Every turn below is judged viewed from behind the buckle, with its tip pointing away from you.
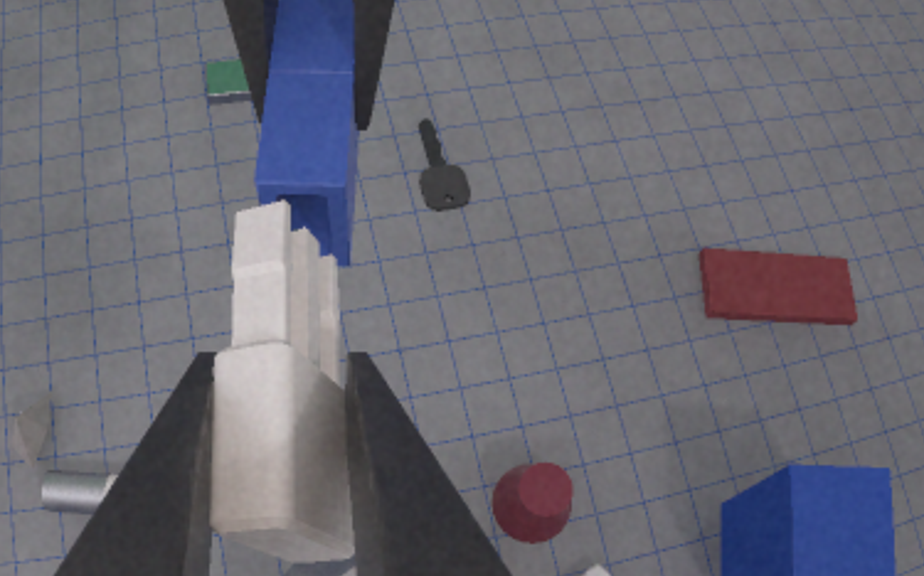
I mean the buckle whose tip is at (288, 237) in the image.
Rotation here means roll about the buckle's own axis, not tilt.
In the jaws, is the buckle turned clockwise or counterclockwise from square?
Counterclockwise
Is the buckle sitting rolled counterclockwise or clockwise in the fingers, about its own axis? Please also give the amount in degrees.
Counterclockwise, 25.2°
